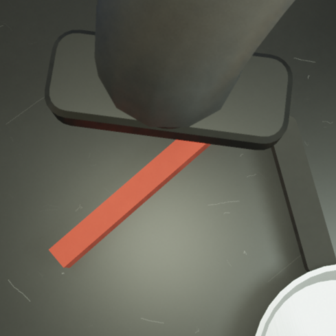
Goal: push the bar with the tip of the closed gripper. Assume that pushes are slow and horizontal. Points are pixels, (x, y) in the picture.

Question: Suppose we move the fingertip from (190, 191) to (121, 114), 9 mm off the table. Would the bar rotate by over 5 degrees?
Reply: Yes
